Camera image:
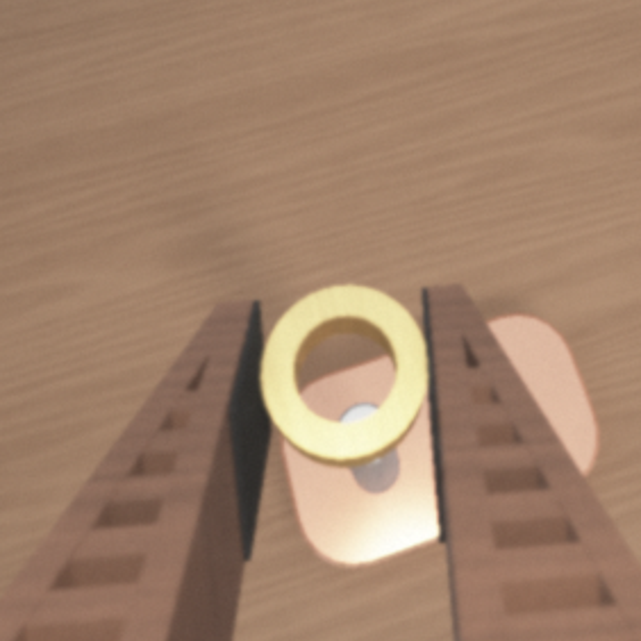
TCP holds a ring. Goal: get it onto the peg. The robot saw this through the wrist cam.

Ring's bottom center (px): (347, 383)
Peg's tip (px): (364, 432)
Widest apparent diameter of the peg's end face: 55 px
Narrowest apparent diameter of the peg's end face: 51 px
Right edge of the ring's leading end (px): (424, 384)
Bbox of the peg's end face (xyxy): [338, 405, 389, 460]
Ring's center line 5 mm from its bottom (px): (346, 375)
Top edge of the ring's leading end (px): (351, 305)
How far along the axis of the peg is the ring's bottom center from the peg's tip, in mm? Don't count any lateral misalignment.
Unclear from nearly end-on: roughly 33 to 52 mm. A look from the side would settle it.
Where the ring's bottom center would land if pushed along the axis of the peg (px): (364, 431)
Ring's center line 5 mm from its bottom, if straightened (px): (344, 375)
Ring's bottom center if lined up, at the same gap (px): (347, 384)
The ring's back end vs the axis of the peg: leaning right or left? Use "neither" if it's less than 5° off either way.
neither
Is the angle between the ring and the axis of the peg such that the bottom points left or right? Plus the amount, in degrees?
3° left
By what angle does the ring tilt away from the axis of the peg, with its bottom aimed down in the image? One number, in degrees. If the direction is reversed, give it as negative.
0
